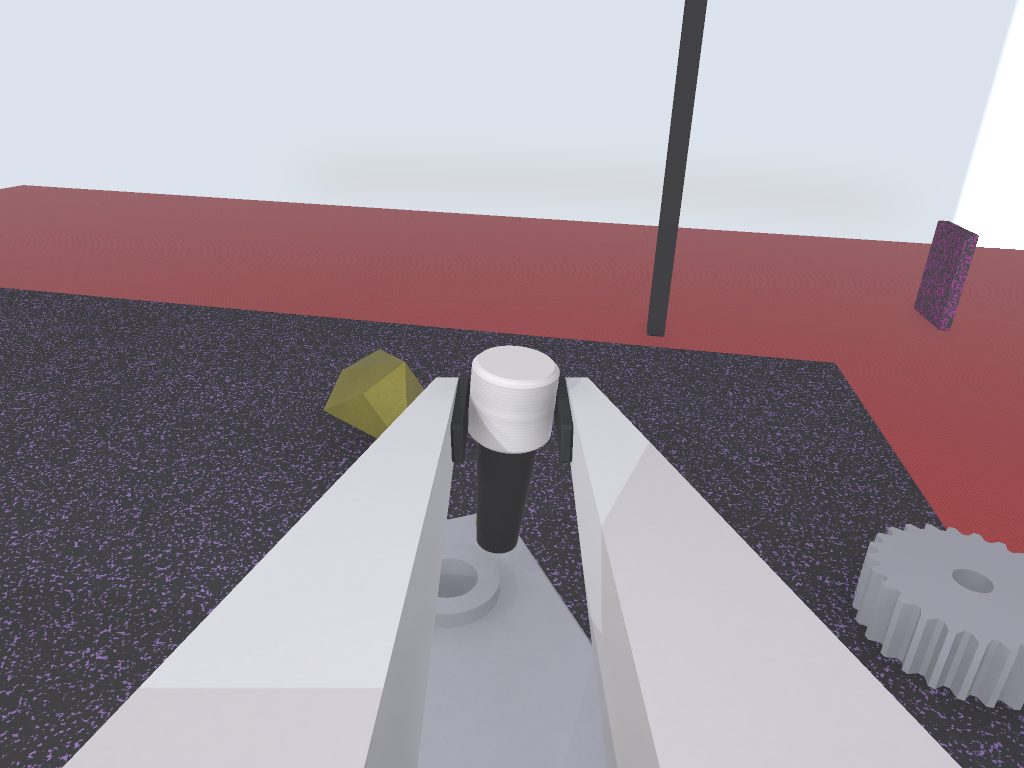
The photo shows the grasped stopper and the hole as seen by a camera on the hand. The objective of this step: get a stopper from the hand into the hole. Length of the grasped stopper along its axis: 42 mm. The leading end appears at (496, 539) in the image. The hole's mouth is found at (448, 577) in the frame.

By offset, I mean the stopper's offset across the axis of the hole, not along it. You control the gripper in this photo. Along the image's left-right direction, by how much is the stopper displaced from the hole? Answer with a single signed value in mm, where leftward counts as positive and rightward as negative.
-10 mm
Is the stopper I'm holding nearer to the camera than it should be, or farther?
It's farther than it should be.
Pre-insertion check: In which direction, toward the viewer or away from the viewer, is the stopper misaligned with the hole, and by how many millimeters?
Away from the viewer, 7 mm
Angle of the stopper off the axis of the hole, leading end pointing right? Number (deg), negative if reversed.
-4
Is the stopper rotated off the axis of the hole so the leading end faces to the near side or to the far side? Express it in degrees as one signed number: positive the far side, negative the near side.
4
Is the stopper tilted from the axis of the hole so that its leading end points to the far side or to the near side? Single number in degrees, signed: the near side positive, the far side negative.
-4
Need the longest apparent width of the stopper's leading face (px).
41
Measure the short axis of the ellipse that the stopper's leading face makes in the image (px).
27
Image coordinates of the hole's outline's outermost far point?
(449, 558)
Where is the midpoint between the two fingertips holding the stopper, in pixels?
(511, 391)
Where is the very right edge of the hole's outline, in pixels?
(478, 577)
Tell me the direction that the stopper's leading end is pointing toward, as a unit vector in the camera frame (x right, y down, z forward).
[-0.10, 0.88, 0.47]
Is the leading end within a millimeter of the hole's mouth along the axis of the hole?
no
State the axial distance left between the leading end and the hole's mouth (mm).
4
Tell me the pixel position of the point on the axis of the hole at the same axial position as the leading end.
(448, 561)
